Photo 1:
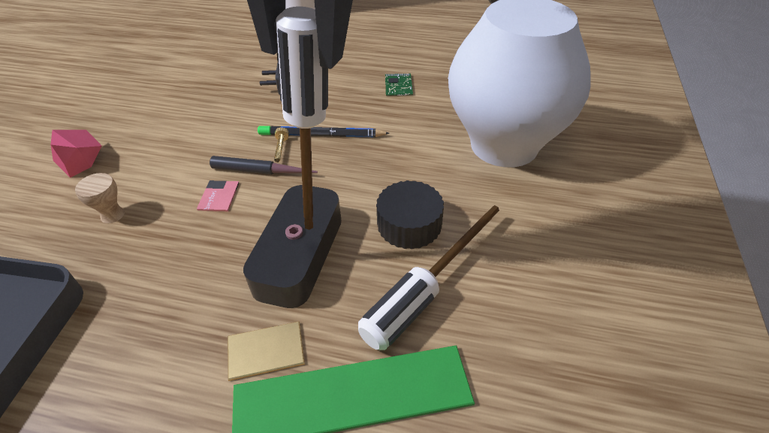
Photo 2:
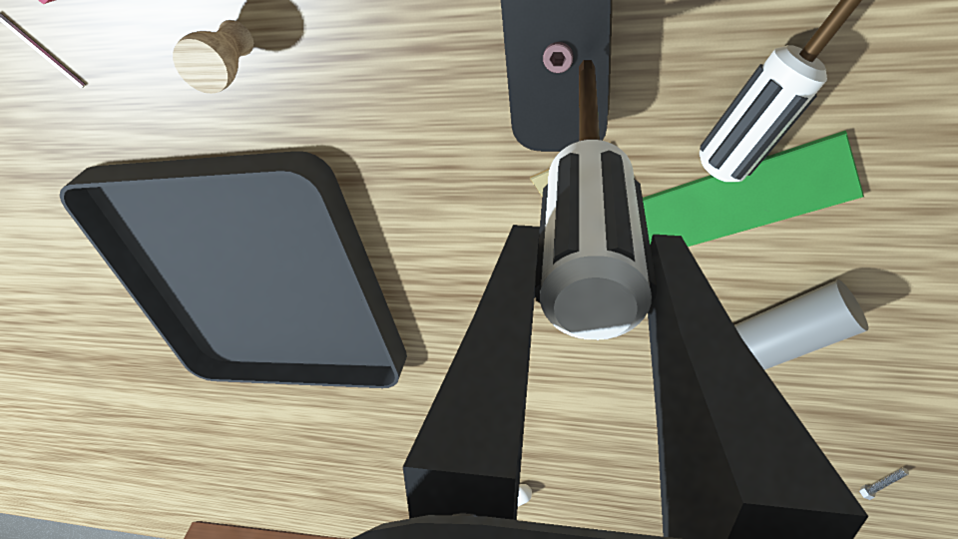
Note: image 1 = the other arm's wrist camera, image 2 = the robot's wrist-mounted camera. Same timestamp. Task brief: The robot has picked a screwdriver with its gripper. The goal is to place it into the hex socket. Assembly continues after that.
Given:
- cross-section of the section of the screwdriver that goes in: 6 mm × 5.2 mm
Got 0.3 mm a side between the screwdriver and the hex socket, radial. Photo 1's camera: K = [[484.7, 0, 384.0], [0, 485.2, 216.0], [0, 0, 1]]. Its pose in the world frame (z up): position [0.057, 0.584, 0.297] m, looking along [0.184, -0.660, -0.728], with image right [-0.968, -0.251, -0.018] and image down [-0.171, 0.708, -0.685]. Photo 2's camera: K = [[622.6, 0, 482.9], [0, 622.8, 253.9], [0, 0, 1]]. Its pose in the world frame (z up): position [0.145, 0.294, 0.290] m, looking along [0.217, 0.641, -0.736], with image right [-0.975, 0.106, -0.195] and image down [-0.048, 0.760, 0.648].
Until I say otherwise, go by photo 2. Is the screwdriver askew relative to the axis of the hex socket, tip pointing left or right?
left
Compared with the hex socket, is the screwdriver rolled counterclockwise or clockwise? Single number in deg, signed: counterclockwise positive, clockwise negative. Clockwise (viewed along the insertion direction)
-5
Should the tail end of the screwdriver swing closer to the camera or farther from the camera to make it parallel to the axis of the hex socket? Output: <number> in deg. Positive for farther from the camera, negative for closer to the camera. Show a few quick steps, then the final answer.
If it were straight, the screwdriver would be seen about 24° from end-on
It's seen about 20° from end-on
Its tail end leans 24 - 20 = 4° closer to the camera, so its tip points farther from the camera
Answer: 4
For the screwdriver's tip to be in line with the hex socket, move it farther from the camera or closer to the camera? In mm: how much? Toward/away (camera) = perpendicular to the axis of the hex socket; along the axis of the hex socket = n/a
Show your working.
Photo 2: tip at (586, 66), hex socket at (557, 59)
Photo 1: tip at (308, 227), hex socket at (293, 230)
Let g be the gap along the axis, d the offset away from photo 2's camera, and s the offset to the right in photo 2
s ≈ 11.4 mm
In photo 2 it looks 0.0 mm out along the axis: 0.41 g + 0.91 d - 0.05 s = 0.0
In photo 1 it looks 0.0 mm out along the axis: 0.68 g - 0.53 d - 0.51 s = 0.0
Solving: g = 6.7 mm, d = -2.4 mm
Answer: 2.4 mm farther
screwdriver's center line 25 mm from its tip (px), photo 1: (307, 198)
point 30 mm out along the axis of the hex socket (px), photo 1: (286, 198)
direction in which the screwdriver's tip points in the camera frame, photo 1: [-0.08, 0.72, 0.69]
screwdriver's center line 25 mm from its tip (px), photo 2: (587, 92)
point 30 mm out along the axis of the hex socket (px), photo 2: (548, 94)
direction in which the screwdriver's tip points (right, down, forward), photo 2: [0.12, -0.59, 0.80]
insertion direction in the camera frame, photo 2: [0.20, -0.65, 0.74]
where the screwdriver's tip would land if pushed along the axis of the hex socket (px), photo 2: (588, 59)
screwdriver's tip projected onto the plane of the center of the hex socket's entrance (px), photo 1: (310, 233)
